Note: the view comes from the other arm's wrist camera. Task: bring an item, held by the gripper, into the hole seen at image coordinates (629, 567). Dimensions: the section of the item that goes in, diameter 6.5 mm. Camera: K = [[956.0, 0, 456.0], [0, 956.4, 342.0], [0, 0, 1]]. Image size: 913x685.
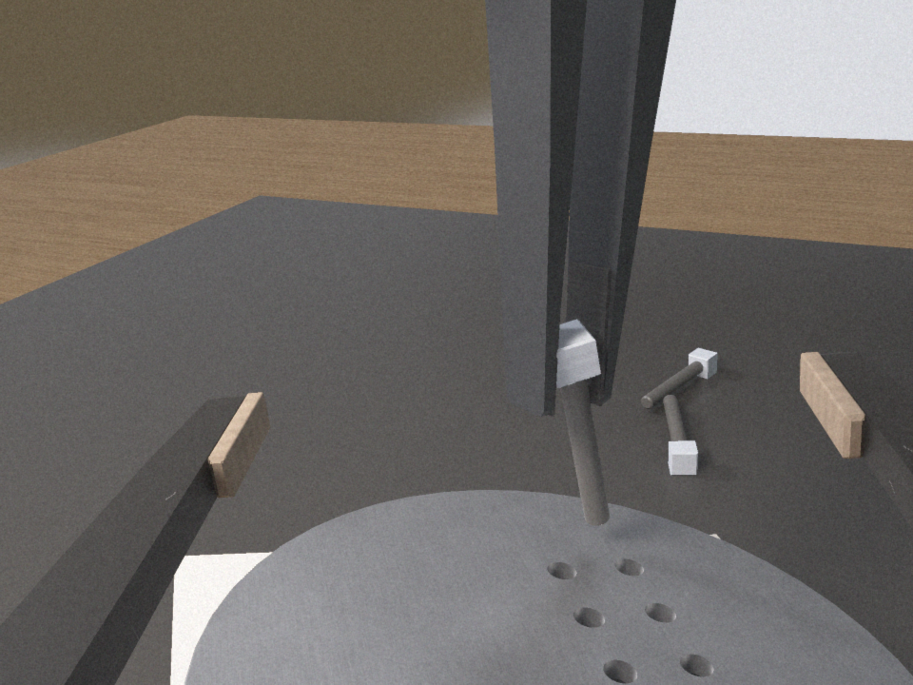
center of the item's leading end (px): [597, 518]
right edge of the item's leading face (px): [607, 519]
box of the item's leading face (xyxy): [587, 512, 607, 525]
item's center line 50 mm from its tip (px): [569, 361]
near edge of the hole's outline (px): [627, 575]
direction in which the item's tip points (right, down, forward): [0.21, 0.84, 0.51]
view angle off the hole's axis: 58°
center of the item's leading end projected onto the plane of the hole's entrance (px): [592, 542]
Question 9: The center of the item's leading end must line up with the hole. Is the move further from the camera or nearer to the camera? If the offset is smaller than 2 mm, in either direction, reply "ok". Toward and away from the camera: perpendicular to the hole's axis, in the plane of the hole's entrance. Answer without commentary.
nearer
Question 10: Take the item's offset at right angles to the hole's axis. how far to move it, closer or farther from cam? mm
closer, 7.3 mm
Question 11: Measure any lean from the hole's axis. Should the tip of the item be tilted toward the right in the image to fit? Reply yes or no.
no
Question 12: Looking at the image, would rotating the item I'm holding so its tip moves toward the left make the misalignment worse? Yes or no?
No
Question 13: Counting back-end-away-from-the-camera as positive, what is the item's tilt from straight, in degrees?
-15 degrees
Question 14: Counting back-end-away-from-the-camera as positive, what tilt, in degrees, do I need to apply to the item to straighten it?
15 degrees
